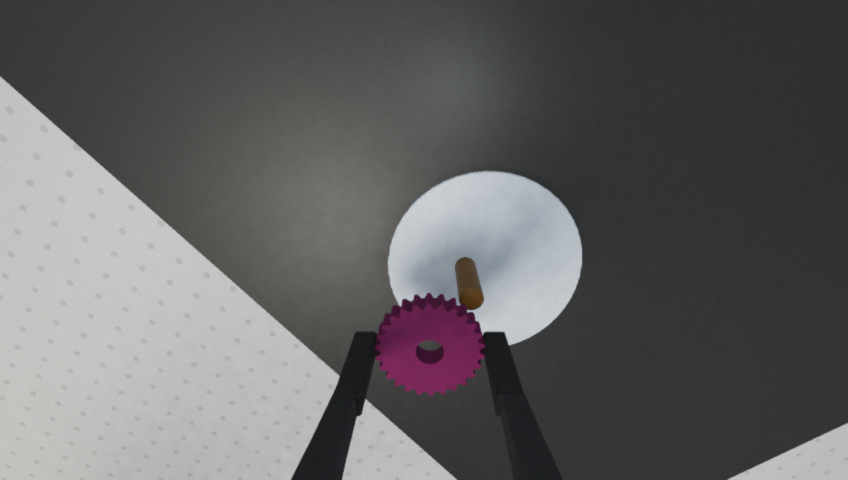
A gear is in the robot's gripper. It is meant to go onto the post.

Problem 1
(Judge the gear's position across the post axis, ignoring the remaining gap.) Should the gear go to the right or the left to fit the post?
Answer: It should go to the right.
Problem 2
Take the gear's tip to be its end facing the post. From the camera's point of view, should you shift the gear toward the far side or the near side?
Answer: The near side
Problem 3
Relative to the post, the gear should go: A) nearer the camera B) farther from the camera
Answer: A
